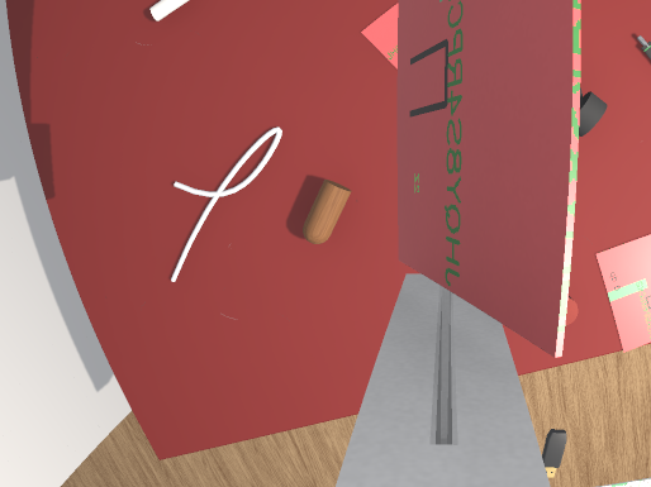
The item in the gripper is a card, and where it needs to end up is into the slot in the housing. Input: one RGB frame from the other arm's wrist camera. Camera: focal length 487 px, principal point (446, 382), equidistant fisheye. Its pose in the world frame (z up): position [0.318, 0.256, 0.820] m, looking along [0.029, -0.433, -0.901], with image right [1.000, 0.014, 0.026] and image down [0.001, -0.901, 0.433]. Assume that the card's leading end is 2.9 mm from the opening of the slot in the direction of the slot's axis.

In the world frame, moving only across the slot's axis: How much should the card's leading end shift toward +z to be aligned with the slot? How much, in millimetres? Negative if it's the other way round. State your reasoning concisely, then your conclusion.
Move to the right ≈ -1.3 mm, along [1.00, 0.00, 0.04]
Move further from the camera ≈ -9.3 mm, along [0.04, 0.00, -1.00]
z: -1.3 × 0.04 + -9.3 × -1.0 = 9.2 mm
=> 9.2
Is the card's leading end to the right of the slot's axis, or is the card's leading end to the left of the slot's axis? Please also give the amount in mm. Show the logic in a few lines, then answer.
Tip at (455, 293), slot at (445, 332)
Gap along the axis ≈ 2.9 mm
Pushed straight in, it lands at (454, 311)
Its miss has a component of 9.1 px to the right
Scale that way ≈ 6.92 px/mm
Offset = 9.1 / 6.92 = 1.3 mm
=> Right, 1.3 mm
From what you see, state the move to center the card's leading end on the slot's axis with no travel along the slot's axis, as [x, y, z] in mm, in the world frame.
[-1.7, 0.0, 9.2]
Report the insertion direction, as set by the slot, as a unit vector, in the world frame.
[0.00, -1.00, 0.00]
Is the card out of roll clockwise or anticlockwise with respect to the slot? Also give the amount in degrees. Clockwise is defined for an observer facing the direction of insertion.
Anticlockwise, 23°
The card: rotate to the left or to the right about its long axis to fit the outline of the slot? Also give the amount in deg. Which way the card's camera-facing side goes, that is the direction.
Left, 23°
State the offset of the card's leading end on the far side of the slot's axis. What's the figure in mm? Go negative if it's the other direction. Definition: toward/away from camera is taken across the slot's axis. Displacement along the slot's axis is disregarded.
9.3
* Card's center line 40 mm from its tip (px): (458, 28)
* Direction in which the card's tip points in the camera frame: [-0.01, 0.90, 0.44]
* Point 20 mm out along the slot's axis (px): (447, 183)
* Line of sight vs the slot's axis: 70°
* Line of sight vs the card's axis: 75°
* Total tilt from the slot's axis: 0°
